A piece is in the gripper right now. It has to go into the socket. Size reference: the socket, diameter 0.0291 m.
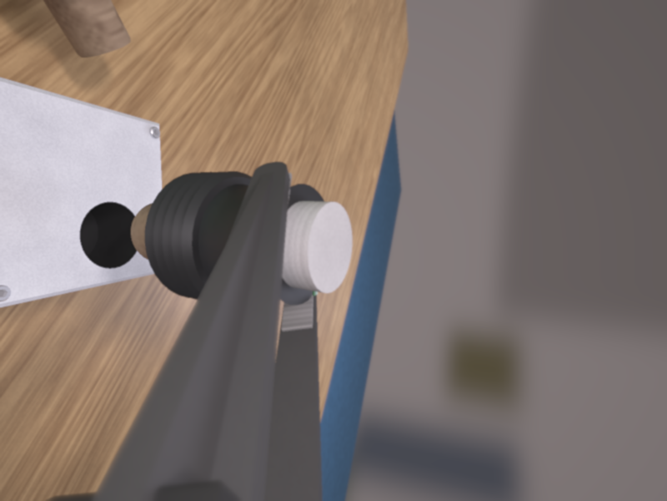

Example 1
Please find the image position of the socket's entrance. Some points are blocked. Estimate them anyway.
(112, 235)
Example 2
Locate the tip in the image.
(158, 232)
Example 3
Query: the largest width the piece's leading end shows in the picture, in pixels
57 px
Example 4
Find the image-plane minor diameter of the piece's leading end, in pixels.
52 px
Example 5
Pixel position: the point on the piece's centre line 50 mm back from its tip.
(248, 240)
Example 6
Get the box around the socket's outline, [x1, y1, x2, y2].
[80, 202, 139, 267]
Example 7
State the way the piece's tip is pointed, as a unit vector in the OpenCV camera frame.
[-0.88, -0.09, 0.46]
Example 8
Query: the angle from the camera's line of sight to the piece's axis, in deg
35 degrees
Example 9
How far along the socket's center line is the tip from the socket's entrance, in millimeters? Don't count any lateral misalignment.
25.3 mm
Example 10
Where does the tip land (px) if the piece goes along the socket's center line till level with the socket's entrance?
(113, 229)
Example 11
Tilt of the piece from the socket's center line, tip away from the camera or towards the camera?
Away
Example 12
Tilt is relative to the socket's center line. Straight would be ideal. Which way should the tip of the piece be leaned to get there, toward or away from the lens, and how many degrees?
Toward the lens, 10°
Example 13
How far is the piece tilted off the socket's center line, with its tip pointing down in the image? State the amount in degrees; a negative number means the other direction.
-1
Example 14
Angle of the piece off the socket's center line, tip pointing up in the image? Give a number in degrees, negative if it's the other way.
1
